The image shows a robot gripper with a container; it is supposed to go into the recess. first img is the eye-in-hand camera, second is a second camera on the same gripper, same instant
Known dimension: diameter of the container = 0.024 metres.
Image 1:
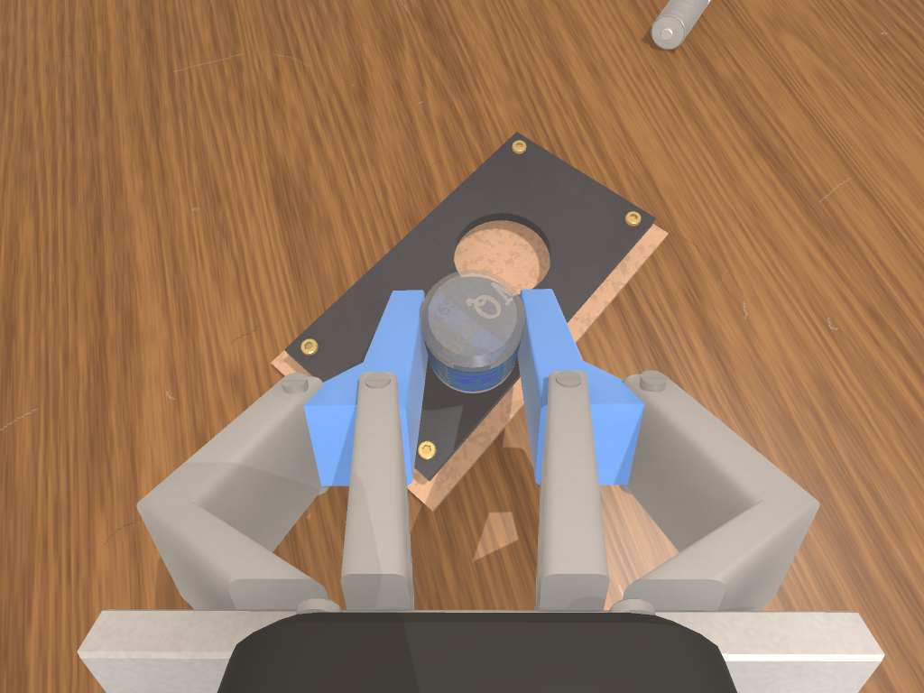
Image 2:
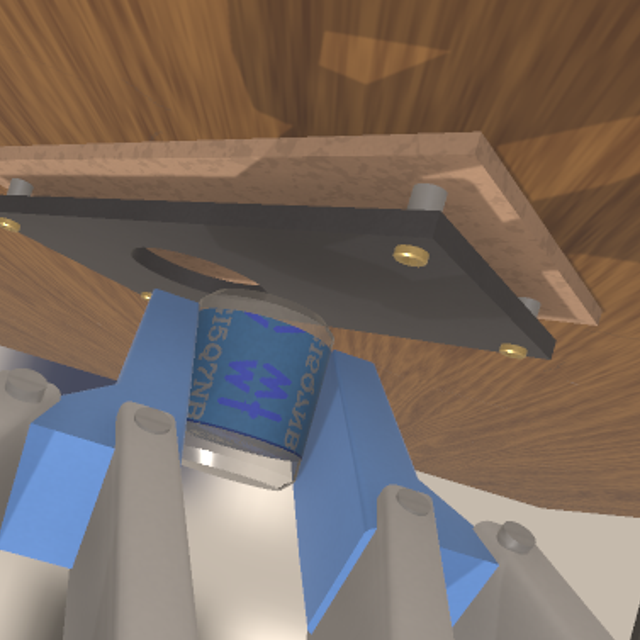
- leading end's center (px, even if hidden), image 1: [472, 352]
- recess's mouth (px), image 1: [502, 253]
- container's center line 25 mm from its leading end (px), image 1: [472, 320]
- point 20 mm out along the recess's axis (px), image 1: [505, 214]
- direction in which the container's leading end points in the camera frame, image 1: [0.02, 0.31, 0.95]
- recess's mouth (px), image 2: [199, 275]
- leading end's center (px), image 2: [269, 311]
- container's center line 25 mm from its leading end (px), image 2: [229, 450]
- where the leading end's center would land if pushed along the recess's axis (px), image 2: [286, 256]
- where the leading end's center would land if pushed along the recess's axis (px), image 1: [472, 365]
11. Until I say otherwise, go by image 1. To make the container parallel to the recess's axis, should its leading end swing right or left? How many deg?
0°
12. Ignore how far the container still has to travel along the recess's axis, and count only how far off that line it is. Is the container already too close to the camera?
Yes
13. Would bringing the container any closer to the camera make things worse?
Yes
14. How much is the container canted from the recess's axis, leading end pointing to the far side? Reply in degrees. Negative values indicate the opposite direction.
5
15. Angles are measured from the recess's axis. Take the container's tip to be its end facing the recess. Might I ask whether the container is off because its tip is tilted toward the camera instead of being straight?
No
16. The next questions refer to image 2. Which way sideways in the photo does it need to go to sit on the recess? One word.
left
